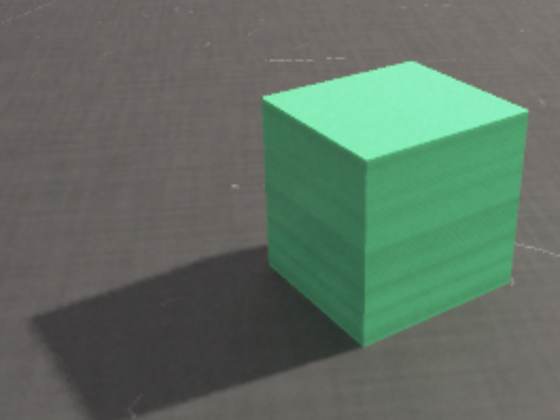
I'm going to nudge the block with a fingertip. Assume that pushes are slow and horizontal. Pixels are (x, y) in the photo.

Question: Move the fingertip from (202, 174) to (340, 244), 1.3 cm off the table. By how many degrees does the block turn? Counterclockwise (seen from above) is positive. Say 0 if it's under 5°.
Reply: 38
